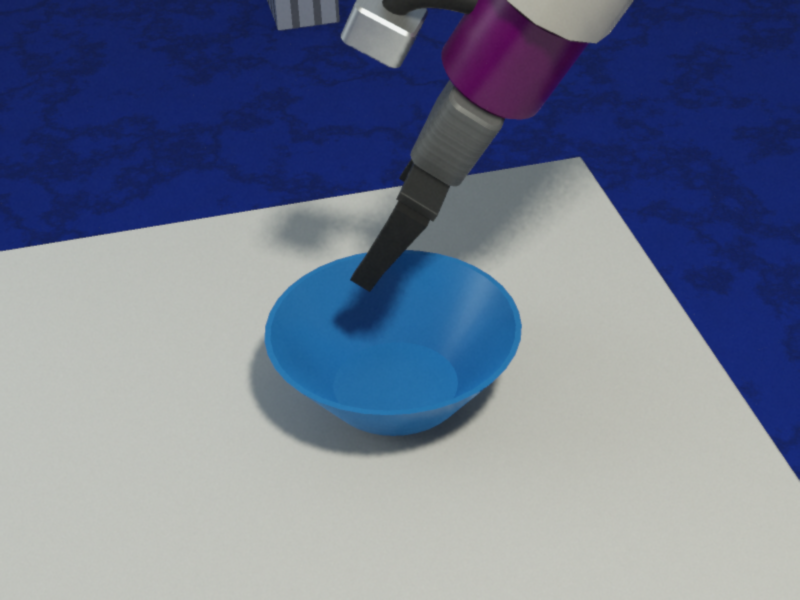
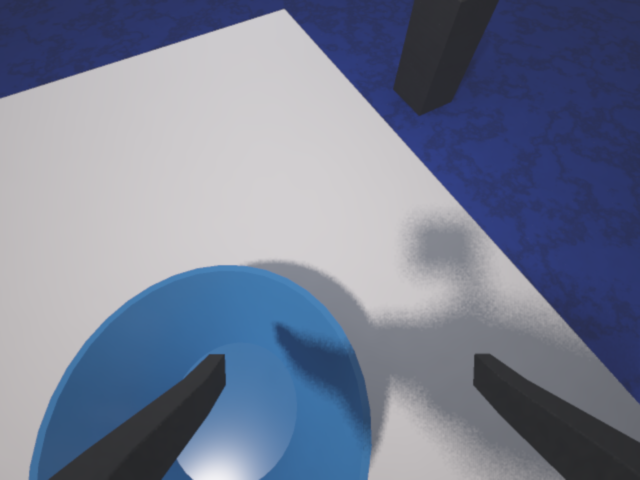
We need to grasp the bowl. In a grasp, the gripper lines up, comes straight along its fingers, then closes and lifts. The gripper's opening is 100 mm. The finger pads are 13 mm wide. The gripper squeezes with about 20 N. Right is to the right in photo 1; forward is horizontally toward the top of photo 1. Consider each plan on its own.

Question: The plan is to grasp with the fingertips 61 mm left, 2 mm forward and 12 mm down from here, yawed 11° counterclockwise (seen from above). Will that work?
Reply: No.

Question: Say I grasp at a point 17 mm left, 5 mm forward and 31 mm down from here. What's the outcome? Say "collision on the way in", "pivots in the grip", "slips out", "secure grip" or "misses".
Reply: pivots in the grip

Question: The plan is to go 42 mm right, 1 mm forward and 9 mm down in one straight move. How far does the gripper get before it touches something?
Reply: All the way
